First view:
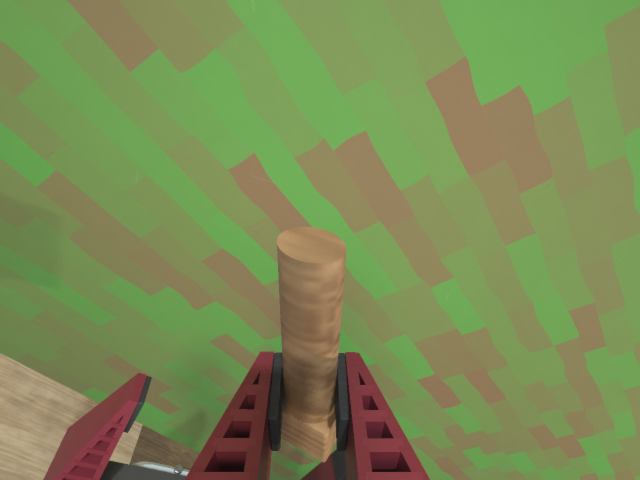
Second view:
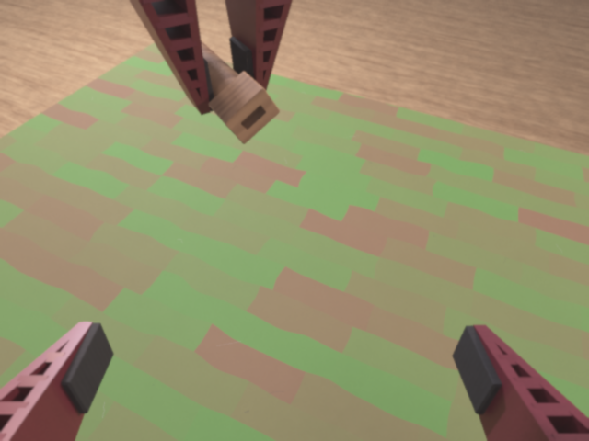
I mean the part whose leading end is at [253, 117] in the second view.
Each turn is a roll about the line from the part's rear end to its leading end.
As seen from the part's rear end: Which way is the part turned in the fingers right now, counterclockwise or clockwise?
Clockwise
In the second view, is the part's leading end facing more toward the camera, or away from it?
Toward
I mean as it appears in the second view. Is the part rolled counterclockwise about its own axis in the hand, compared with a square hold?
Yes
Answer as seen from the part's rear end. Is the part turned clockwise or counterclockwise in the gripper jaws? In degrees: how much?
Clockwise, 29.1°
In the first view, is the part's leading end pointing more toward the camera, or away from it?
Away
